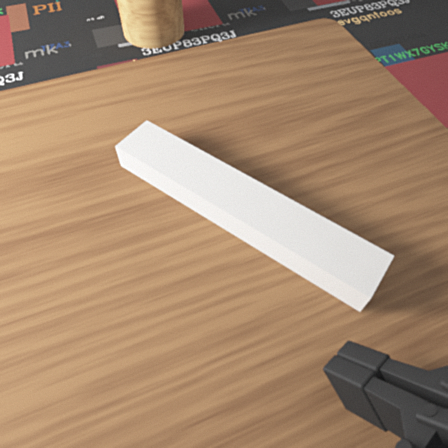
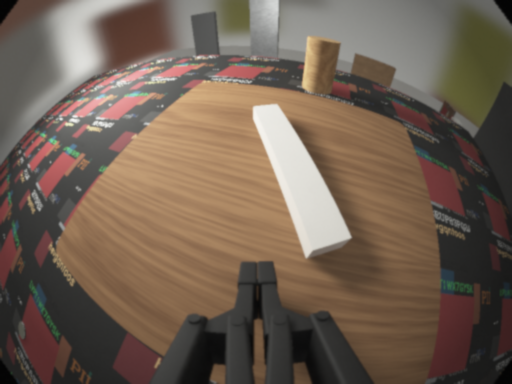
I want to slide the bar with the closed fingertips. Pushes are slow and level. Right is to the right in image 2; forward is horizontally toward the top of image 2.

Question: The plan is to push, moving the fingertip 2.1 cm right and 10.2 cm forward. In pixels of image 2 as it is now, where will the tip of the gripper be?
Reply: (280, 156)

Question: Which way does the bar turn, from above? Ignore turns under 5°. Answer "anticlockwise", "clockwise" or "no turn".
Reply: no turn

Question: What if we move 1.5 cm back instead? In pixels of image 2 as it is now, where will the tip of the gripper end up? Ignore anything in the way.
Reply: (257, 305)

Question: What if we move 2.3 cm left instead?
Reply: (218, 278)
